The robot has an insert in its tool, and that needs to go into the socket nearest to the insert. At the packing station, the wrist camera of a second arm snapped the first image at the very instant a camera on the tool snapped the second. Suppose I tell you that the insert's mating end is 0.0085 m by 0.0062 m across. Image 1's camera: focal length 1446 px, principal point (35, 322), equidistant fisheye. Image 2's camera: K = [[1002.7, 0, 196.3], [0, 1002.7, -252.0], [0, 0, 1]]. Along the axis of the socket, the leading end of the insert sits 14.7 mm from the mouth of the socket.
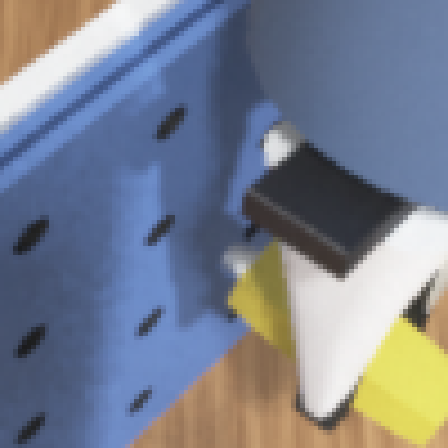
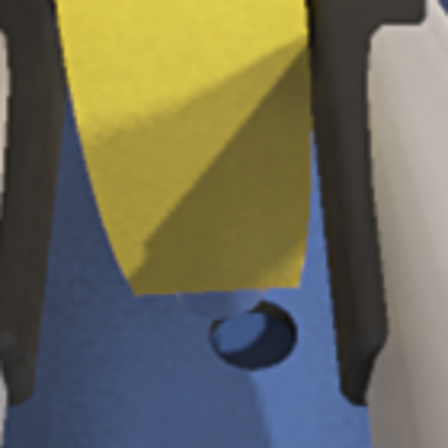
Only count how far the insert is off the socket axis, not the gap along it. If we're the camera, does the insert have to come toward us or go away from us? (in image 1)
toward us
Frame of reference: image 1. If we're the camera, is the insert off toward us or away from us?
away from us
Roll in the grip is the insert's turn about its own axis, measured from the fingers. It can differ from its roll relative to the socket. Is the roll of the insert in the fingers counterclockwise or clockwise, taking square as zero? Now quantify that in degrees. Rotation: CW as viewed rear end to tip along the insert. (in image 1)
0°
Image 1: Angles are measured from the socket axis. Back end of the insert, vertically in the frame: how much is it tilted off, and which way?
2°, down
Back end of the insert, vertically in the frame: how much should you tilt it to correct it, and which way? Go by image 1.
2°, up
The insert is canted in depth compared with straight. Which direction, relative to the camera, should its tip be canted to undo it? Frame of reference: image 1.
Away from the camera
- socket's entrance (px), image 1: (159, 230)
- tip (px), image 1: (229, 252)
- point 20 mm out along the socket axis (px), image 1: (236, 283)
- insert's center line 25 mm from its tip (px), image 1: (329, 326)
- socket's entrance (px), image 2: (253, 333)
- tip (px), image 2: (220, 288)
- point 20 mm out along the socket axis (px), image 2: (263, 237)
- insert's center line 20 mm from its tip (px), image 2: (202, 136)
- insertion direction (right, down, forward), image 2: [-0.01, 0.79, 0.61]
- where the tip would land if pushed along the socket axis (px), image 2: (217, 356)
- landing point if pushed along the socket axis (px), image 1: (172, 214)
